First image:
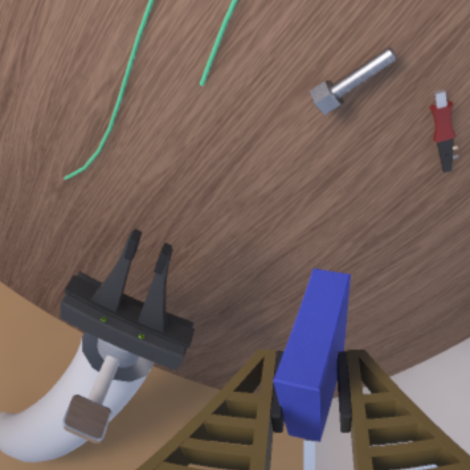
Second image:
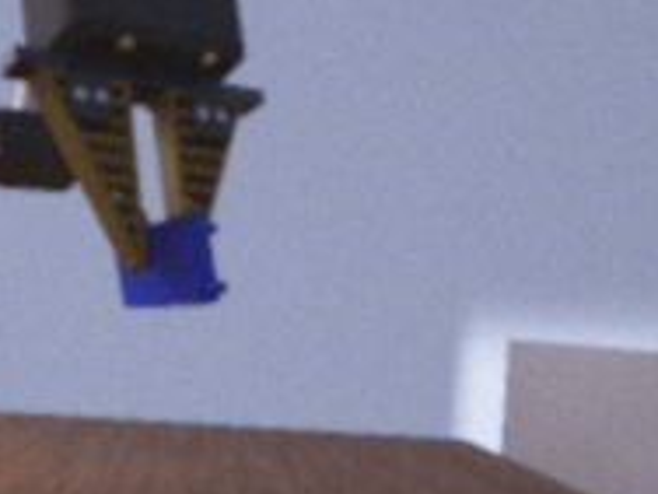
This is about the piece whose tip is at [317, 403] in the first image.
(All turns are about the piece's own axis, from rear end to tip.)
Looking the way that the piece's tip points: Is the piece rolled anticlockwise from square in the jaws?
No
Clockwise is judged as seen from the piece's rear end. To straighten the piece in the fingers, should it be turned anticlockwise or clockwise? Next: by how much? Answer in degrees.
Anticlockwise, 13.9°
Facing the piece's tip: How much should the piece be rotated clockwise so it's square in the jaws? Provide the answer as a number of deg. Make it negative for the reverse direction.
13.9
